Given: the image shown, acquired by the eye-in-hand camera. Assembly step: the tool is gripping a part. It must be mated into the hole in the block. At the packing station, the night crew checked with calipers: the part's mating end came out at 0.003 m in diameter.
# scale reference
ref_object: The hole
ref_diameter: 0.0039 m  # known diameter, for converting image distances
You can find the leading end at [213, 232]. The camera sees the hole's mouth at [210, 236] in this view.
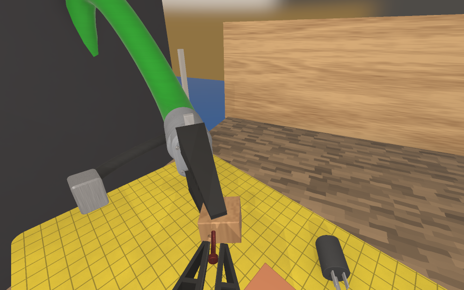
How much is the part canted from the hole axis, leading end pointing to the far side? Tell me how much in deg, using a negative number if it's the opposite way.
3
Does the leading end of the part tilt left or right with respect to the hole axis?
Left
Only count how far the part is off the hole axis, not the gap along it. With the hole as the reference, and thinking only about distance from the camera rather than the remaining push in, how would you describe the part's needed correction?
Further from the camera
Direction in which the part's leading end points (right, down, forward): [-0.09, -0.36, 0.93]
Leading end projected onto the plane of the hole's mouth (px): [215, 222]
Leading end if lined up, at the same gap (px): [208, 247]
